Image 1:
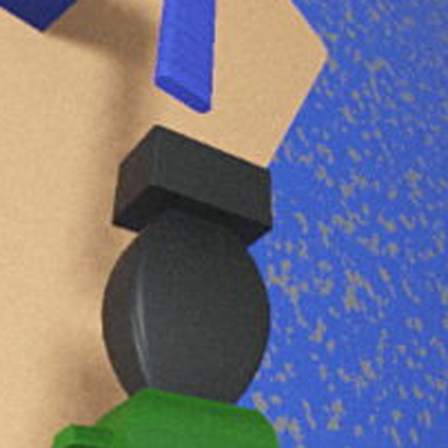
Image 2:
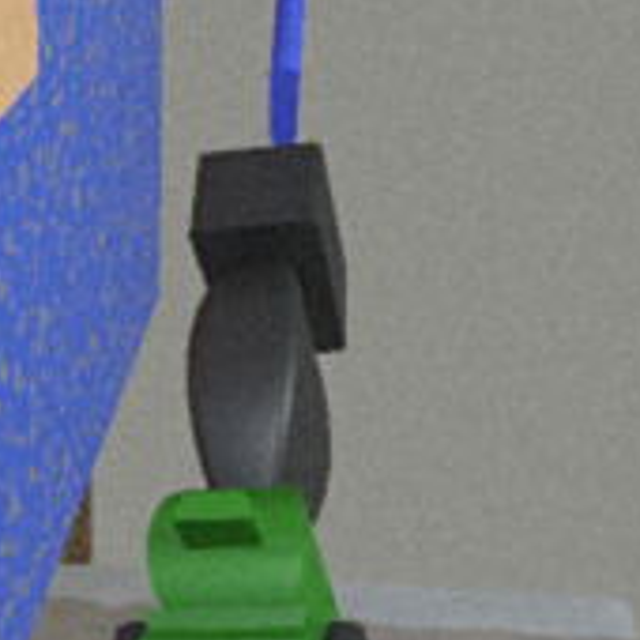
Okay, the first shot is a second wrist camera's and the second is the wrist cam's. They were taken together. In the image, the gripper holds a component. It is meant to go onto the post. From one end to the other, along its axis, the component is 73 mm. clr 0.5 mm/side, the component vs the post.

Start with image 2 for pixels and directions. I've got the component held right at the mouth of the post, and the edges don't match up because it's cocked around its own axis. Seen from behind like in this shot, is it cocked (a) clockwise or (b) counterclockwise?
b
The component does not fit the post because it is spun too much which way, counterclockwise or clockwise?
counterclockwise
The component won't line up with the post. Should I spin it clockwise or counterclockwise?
Spin it 11° clockwise.
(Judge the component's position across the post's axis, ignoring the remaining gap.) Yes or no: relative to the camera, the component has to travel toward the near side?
Yes
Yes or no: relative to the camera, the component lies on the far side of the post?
Yes
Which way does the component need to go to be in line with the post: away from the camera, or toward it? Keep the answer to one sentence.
It needs to go toward the camera.
